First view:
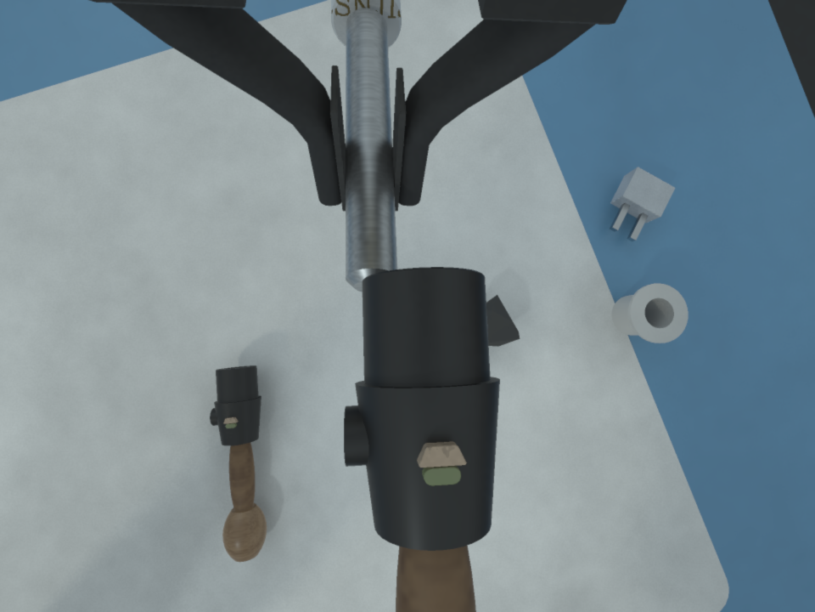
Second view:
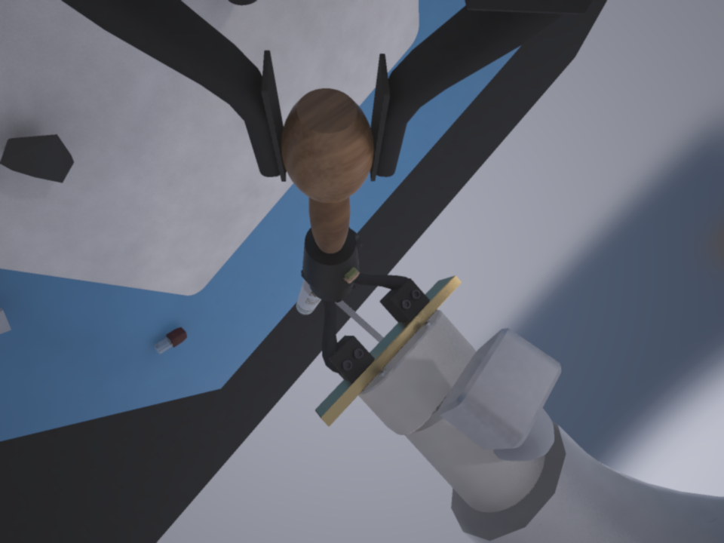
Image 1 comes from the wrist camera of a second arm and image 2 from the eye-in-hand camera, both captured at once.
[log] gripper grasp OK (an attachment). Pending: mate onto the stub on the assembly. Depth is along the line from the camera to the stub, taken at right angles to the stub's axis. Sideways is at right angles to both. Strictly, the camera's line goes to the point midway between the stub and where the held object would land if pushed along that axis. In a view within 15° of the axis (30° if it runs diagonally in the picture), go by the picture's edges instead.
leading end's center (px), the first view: (423, 279)
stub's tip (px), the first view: (372, 286)
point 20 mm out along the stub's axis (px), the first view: (374, 395)
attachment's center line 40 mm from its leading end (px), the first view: (432, 532)
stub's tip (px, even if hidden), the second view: (330, 255)
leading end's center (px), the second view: (331, 280)
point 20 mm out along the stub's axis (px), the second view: (337, 242)
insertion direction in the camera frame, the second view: [-0.22, 0.23, 0.95]
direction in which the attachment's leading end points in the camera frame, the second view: [-0.07, 0.38, 0.92]
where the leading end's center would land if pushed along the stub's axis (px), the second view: (330, 281)
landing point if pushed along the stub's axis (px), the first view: (422, 266)
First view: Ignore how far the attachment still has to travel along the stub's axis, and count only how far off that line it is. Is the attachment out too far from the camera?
No
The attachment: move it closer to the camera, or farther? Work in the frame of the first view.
Farther
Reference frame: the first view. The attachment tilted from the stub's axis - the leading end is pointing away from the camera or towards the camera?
towards
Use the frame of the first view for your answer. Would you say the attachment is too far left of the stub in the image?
No
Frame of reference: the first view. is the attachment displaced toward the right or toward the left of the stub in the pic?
toward the right
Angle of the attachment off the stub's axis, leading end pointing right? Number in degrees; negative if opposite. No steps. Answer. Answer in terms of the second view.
11.7
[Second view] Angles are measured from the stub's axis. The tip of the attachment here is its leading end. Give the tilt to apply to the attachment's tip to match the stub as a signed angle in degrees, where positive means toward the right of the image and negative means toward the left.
-11.7°
